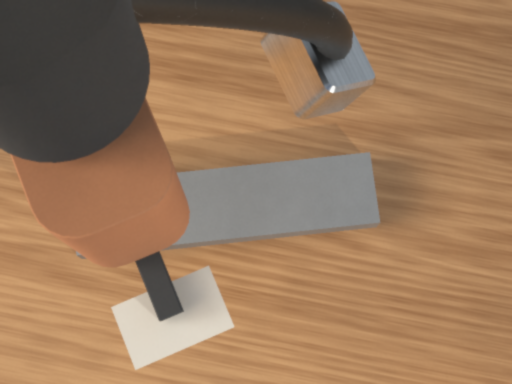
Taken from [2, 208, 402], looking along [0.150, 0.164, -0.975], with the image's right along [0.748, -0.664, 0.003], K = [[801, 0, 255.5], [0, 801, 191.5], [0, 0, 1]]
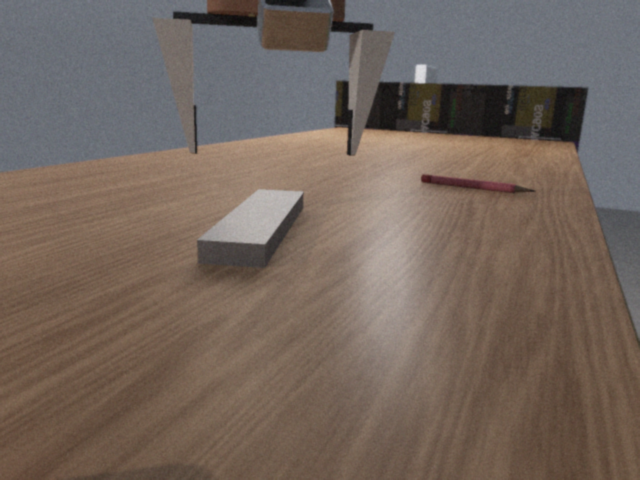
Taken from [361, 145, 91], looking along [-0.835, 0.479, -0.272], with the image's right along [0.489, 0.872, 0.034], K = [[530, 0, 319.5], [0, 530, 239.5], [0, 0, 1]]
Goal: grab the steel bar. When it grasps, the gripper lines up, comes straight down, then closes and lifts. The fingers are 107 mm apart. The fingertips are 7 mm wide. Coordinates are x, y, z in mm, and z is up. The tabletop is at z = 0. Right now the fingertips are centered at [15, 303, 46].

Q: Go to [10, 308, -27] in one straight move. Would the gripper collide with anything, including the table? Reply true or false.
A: true
